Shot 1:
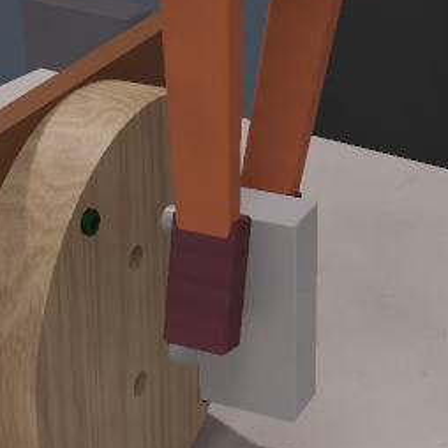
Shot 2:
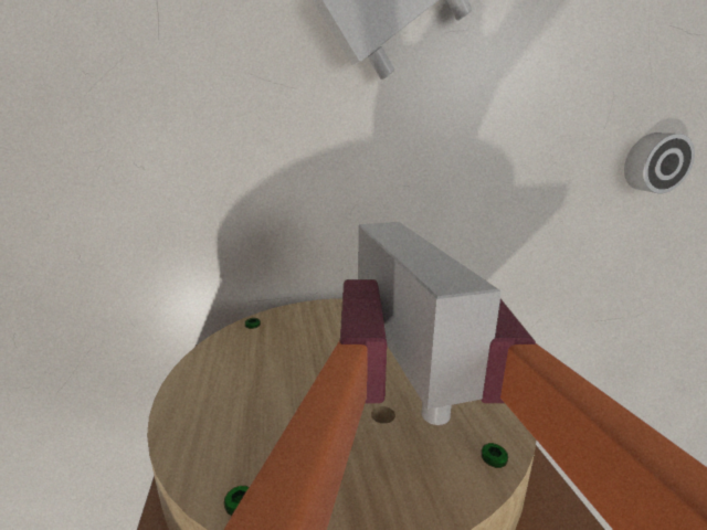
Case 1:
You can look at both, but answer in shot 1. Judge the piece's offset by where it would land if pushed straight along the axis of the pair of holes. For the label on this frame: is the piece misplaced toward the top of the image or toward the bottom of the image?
Top

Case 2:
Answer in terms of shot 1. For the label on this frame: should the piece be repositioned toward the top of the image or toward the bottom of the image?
Bottom

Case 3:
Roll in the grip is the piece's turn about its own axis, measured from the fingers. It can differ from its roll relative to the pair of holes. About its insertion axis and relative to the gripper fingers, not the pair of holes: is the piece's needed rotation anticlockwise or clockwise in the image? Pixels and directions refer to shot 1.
clockwise

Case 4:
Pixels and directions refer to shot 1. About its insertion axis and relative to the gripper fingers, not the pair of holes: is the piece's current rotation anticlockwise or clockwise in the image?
anticlockwise

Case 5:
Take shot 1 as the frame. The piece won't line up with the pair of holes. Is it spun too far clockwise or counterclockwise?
It's spun 3° too far counterclockwise.

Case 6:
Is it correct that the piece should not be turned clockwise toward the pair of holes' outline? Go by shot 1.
No

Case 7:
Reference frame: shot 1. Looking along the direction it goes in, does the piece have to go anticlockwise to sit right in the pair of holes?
No

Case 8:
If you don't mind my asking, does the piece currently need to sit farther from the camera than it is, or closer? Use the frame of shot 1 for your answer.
farther
